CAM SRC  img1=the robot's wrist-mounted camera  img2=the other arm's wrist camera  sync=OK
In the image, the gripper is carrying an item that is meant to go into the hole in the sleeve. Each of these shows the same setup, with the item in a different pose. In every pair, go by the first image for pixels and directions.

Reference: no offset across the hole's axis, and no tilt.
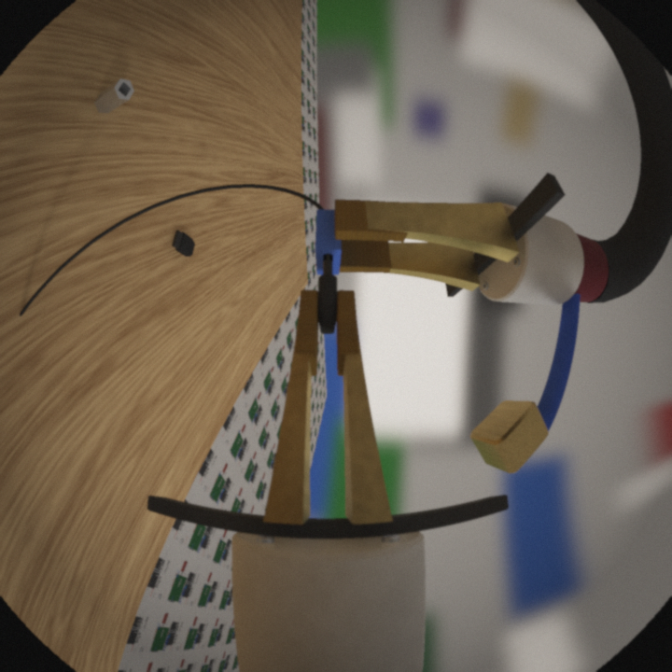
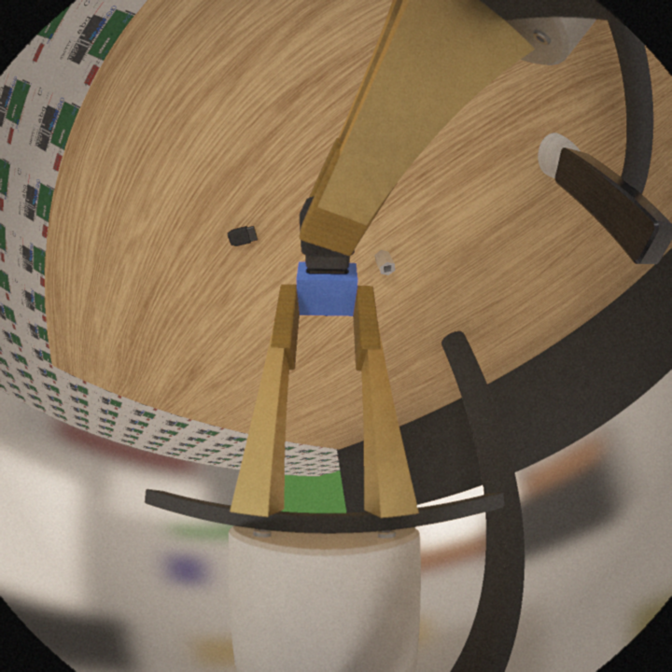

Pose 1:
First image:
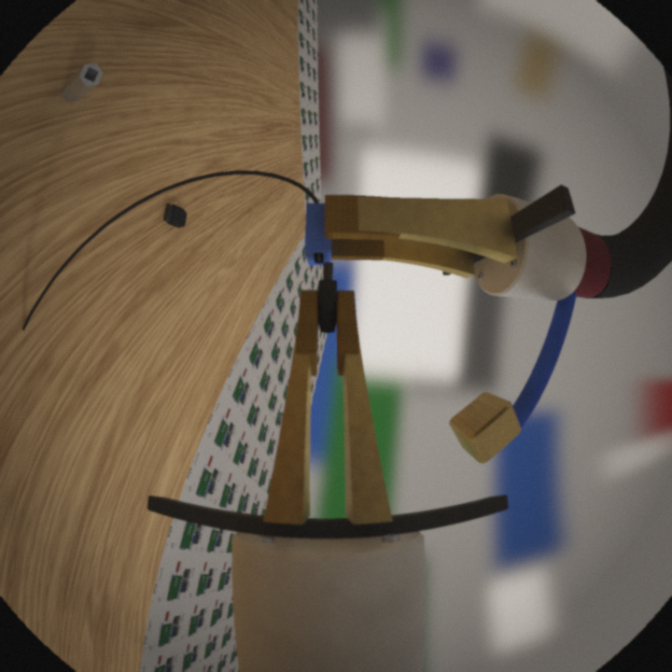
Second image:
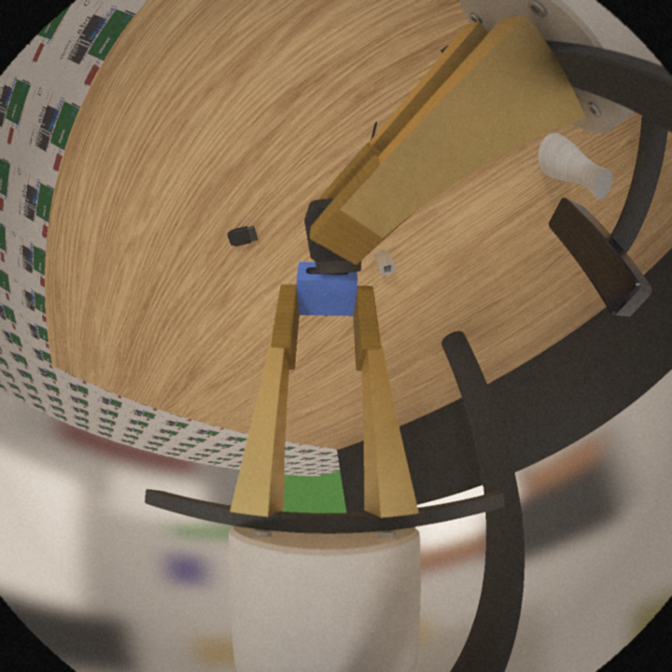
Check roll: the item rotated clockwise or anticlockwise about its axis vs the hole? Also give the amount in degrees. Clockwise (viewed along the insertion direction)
0°
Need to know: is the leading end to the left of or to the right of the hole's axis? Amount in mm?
right, 4.4 mm
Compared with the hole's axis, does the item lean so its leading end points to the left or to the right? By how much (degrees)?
0°
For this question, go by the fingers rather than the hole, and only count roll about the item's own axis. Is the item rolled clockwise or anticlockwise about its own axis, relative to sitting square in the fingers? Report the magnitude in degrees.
0°
